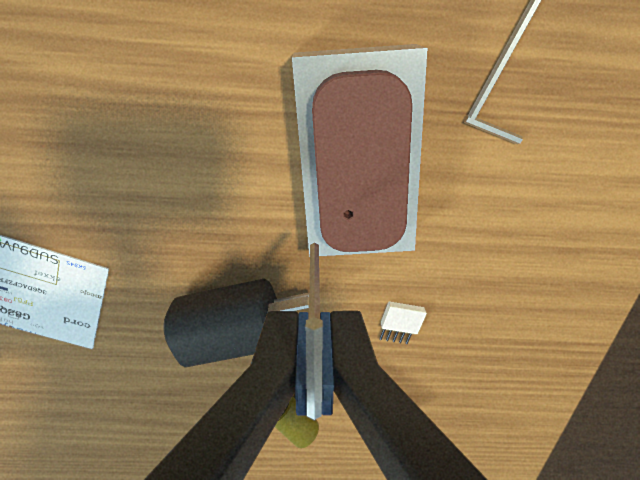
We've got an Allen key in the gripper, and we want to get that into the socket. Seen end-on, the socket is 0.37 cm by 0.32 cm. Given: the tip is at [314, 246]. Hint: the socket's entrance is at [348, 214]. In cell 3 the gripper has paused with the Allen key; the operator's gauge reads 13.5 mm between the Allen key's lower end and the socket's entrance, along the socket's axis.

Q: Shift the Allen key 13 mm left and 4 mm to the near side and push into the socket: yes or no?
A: No. That move goes the wrong way. Twist the Allen key 4 degrees counterclockwise, as seen from its rear end. Shift the Allen key 13 mm right and 4 mm to the near side. Then guide it straight in.
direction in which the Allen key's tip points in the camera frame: [-0.01, -0.49, 0.87]
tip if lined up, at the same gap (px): [351, 232]
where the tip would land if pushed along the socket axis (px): [314, 227]
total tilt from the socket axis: 0 degrees
